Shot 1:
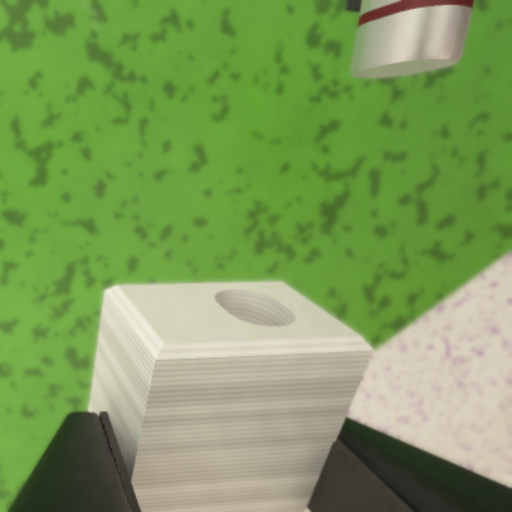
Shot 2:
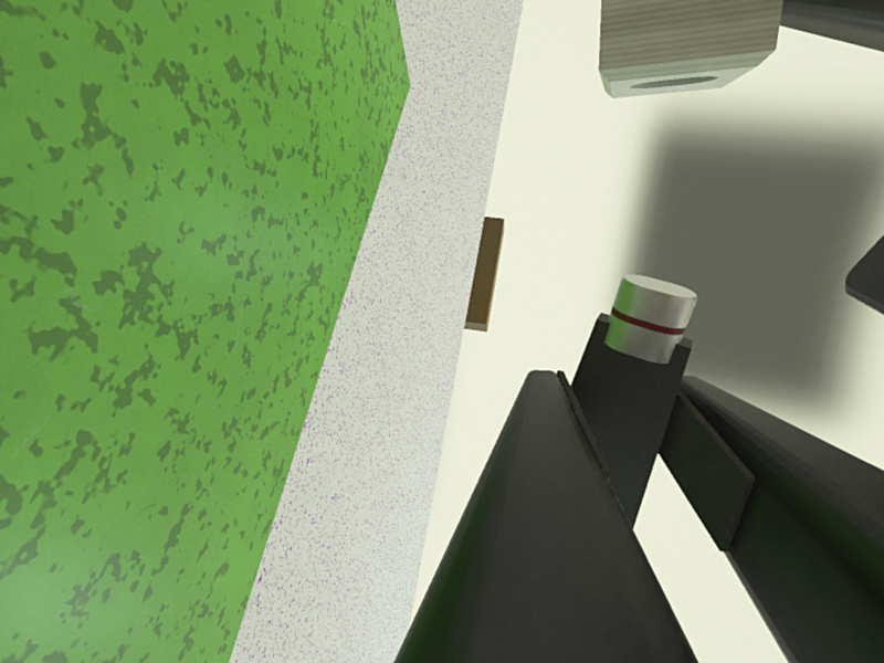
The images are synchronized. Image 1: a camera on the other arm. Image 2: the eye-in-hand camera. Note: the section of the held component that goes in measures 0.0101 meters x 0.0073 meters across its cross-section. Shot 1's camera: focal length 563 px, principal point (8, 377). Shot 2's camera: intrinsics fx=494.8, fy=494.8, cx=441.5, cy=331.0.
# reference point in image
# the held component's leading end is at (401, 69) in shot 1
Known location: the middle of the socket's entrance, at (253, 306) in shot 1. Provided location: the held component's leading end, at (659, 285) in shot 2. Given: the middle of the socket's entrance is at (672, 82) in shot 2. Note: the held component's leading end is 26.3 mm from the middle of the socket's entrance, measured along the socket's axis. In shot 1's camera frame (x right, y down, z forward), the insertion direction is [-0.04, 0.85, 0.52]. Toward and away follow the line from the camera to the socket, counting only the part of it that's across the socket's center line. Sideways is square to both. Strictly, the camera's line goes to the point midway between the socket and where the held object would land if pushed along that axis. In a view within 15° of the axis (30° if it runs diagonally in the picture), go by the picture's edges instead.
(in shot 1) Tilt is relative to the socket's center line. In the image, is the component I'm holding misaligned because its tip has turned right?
Yes
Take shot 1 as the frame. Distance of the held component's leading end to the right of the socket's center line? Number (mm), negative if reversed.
7.1
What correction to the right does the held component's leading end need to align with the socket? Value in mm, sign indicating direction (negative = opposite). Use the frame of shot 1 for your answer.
-7.1
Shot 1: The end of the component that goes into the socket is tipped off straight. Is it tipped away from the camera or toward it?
toward
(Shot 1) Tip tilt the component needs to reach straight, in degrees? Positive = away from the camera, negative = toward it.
+11°
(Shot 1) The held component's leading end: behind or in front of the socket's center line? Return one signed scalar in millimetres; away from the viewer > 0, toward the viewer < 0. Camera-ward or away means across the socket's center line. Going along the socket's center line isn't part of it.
5.6
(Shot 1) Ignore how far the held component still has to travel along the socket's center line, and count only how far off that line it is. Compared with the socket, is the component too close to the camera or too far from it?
Too far
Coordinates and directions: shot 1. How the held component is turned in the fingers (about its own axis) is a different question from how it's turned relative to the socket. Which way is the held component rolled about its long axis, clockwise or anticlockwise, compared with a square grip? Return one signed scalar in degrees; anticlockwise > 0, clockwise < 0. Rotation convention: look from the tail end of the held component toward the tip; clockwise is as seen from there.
27
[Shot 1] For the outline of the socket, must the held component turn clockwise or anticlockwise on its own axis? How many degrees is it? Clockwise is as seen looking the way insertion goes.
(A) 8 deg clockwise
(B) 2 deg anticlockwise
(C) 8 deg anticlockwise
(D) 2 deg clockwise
A
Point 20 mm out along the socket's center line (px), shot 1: (303, 133)
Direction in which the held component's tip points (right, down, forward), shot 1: [0.00, 0.95, 0.31]
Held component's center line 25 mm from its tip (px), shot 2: (606, 434)
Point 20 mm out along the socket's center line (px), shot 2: (660, 230)
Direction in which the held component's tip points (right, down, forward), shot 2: [0.16, -0.90, -0.39]
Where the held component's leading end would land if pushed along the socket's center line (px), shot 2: (677, 74)
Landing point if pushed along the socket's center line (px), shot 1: (318, 304)
